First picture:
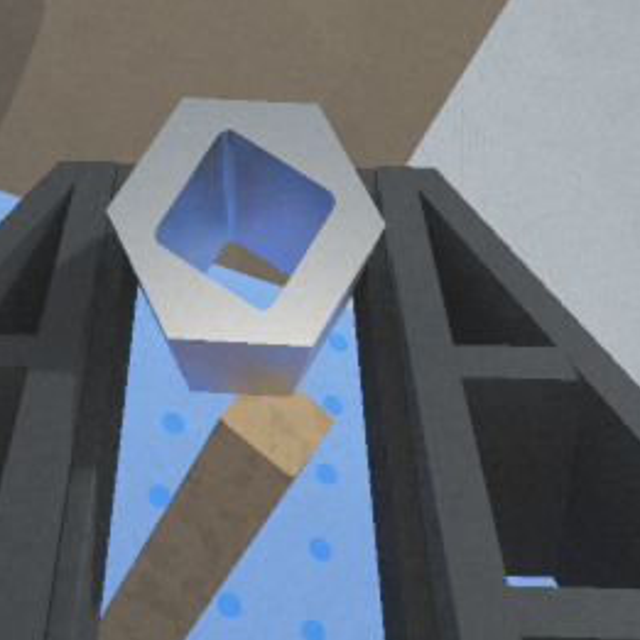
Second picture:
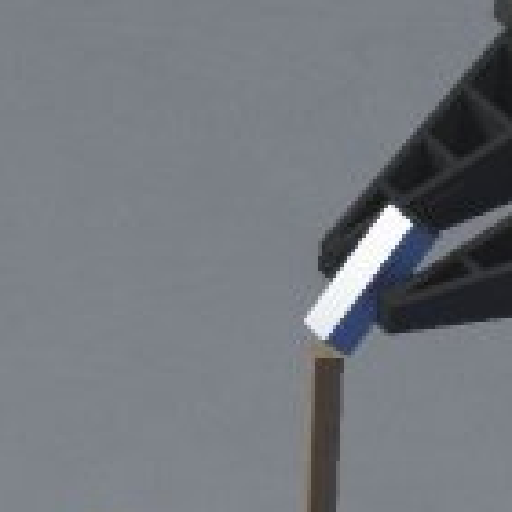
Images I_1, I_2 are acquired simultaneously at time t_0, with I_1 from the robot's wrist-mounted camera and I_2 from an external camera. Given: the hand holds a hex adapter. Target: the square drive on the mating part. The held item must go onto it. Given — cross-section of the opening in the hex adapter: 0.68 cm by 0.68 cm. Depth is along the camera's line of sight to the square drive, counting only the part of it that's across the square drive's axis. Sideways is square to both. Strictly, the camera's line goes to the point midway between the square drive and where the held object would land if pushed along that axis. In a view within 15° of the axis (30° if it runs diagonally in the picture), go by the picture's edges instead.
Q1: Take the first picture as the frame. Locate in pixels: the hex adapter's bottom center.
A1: [244, 305]

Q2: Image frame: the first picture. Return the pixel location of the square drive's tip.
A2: [278, 418]

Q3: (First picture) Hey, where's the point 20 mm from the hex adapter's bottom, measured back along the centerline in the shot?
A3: [244, 254]

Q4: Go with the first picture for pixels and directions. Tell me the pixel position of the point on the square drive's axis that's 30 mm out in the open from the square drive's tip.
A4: [460, 135]

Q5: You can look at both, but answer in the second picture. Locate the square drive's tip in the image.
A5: [326, 351]

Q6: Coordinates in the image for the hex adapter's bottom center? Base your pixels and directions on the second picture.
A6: [328, 337]

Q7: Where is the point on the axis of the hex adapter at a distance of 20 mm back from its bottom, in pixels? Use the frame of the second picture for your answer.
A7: [385, 260]

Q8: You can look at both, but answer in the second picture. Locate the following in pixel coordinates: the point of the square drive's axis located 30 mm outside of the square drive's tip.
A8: [331, 218]

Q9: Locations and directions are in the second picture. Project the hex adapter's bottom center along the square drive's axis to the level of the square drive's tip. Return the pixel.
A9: [327, 364]

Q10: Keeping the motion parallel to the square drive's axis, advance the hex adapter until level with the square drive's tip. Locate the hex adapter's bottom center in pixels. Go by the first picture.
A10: [215, 355]

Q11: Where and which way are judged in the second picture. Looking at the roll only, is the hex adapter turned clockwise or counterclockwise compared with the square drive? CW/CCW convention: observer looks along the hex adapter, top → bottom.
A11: Counterclockwise

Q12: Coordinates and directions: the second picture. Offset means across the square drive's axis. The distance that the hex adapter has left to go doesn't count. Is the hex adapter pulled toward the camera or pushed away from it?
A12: pulled

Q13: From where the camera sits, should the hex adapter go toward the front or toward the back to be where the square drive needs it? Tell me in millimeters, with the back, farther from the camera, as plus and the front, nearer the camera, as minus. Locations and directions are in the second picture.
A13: +6.1 mm

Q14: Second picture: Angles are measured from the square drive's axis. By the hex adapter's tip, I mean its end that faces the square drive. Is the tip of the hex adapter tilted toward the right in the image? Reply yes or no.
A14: no

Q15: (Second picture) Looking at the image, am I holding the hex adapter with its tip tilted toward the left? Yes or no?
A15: Yes

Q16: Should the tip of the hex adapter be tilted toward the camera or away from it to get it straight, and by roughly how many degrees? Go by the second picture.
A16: Away from the camera, 9°

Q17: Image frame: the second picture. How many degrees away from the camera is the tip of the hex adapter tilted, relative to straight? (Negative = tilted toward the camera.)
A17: -9°
